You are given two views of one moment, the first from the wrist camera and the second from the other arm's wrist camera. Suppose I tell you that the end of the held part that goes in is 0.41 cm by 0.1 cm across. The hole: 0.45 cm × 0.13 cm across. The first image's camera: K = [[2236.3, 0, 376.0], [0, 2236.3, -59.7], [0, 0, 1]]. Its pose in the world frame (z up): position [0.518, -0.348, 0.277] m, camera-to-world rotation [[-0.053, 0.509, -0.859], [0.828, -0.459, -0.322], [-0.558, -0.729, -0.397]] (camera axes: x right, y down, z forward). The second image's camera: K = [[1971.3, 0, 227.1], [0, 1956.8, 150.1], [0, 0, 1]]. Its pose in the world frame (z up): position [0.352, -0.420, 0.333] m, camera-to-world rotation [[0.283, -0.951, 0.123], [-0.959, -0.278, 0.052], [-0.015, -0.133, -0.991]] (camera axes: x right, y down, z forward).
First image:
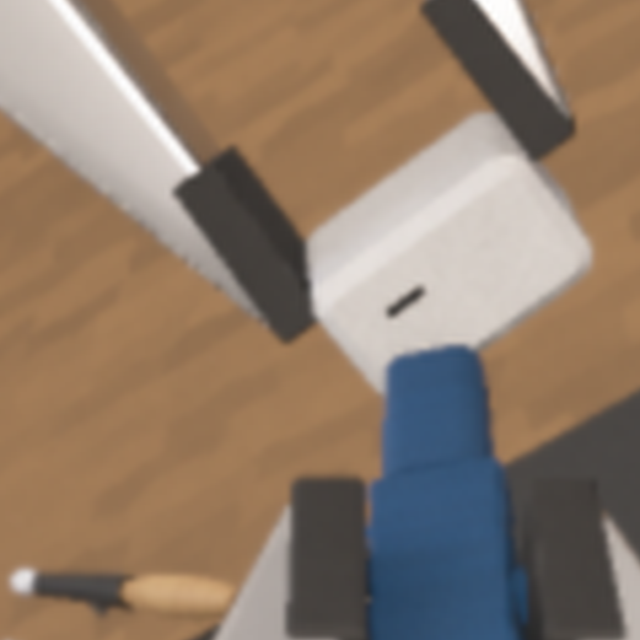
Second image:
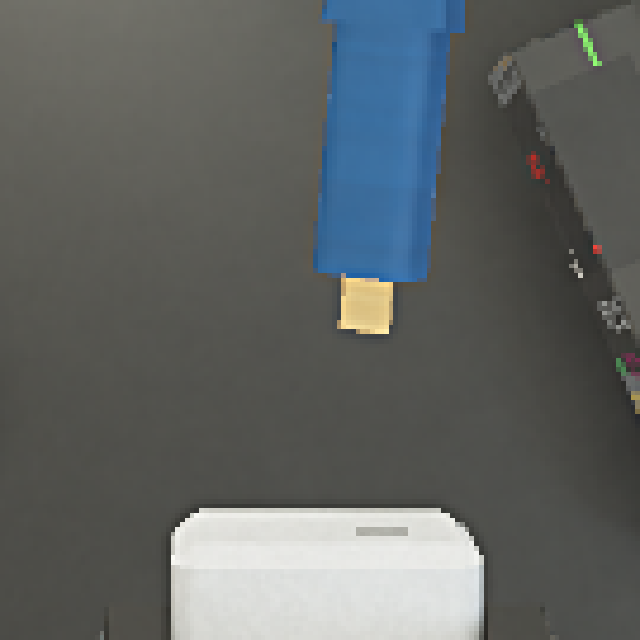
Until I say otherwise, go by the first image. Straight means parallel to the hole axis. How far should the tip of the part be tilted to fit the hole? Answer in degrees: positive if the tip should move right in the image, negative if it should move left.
-5°

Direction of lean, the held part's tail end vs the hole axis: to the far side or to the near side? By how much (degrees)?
0°

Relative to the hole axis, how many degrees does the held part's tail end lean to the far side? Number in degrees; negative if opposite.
0

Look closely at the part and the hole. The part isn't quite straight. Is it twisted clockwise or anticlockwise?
clockwise

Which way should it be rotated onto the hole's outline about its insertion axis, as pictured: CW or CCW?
CCW

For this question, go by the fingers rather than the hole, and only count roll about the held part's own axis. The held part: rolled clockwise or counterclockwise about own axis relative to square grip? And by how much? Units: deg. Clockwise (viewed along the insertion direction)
Unclear from this view: somewhere between 8° clockwise and 24° counterclockwise. A closer look or another angle would help.

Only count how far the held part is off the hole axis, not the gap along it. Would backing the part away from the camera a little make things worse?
No

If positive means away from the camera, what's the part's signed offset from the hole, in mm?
-0.9 mm

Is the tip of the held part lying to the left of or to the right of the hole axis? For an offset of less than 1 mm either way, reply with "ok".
Right

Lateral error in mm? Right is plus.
1.4 mm
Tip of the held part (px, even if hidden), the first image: (435, 363)
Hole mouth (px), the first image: (405, 302)
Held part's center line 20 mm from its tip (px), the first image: (440, 469)
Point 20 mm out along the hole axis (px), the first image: (426, 387)
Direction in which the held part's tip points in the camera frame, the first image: [0.01, -0.25, 0.97]
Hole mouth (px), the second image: (382, 532)
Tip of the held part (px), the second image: (364, 330)
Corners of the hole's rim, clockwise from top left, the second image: (355, 530), (407, 530), (408, 533), (356, 533)
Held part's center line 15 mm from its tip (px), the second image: (380, 155)
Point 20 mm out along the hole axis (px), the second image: (382, 299)
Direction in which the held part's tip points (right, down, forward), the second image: [-0.09, 0.99, 0.07]
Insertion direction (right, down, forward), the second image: [0.00, 1.00, 0.04]
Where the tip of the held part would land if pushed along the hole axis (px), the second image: (363, 532)
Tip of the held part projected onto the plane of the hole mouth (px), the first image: (416, 290)
